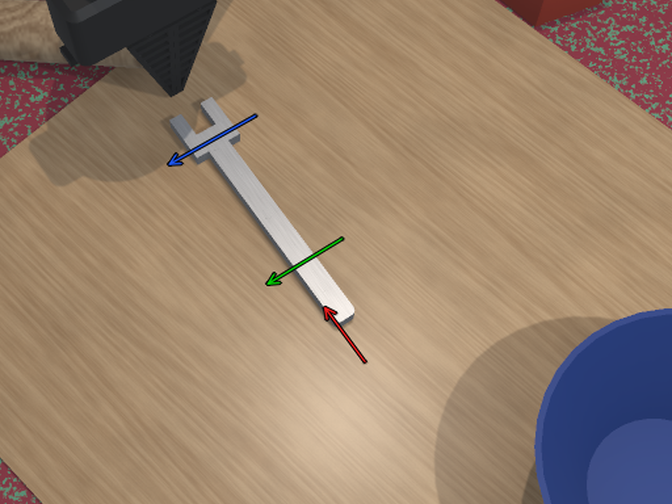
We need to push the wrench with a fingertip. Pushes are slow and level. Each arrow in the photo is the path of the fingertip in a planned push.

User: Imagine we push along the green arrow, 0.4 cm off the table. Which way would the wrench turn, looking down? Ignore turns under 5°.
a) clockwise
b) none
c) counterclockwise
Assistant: a
